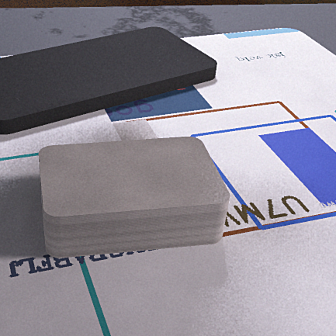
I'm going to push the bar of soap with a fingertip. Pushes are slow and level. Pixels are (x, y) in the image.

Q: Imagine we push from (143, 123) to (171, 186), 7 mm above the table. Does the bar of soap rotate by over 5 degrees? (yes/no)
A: yes
